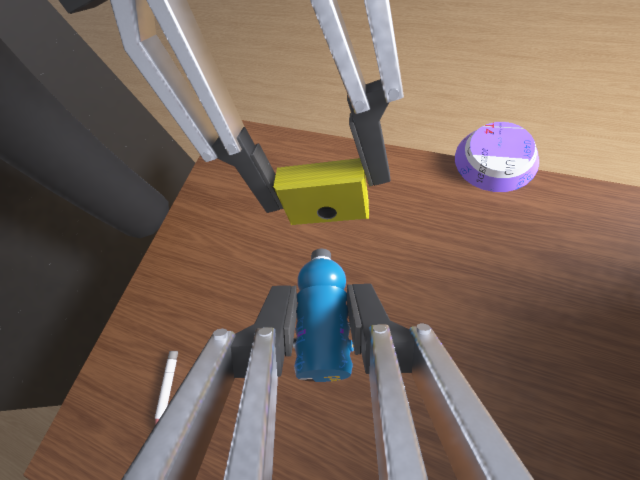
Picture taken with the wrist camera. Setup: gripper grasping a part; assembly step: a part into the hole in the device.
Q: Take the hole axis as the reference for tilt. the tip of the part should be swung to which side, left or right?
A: right
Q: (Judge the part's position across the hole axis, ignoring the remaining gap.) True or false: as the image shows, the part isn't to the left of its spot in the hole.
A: False
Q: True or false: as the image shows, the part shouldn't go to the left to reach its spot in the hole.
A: True
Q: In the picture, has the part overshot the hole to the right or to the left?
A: It has overshot to the left.
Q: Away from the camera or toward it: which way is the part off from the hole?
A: toward
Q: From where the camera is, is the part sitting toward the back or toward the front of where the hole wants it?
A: front
